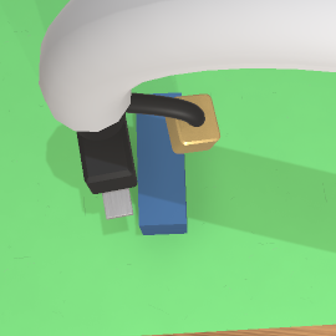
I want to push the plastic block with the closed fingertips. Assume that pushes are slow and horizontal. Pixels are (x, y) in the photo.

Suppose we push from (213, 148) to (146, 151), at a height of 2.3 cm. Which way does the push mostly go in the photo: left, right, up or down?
left

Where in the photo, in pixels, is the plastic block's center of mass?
(161, 164)

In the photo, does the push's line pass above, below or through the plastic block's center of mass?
Above it

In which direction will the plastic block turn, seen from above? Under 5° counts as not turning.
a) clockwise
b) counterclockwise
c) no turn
b
